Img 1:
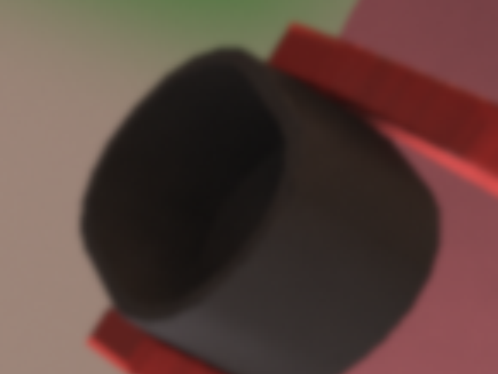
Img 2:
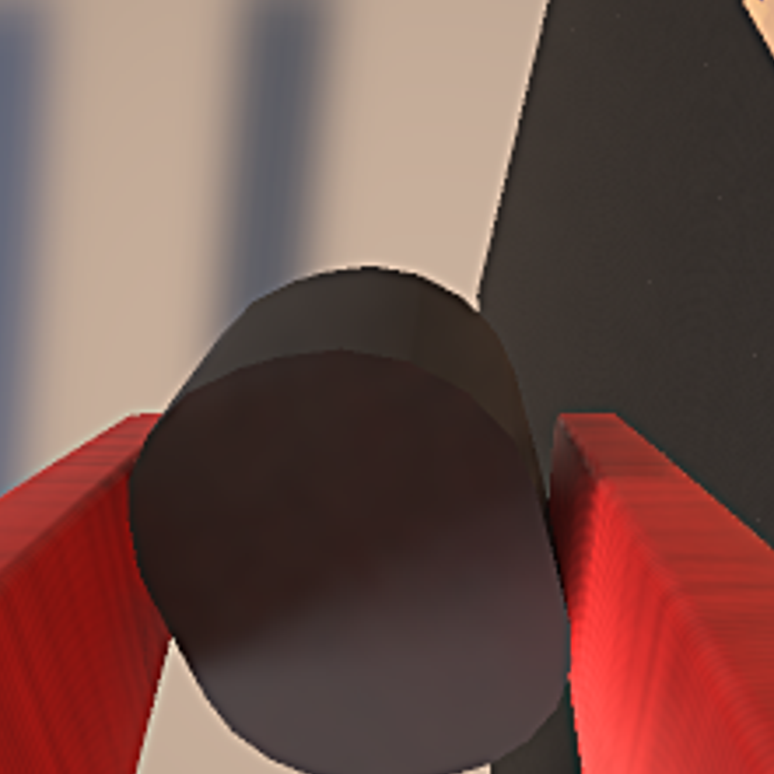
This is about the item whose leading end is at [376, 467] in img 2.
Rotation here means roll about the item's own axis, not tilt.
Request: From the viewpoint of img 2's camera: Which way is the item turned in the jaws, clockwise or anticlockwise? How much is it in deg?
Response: Anticlockwise, 16.3 degrees

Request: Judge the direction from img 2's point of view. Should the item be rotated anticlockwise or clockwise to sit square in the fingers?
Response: Clockwise

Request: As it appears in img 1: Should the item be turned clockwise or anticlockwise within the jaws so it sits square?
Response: Anticlockwise

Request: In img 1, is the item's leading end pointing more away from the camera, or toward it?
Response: Toward
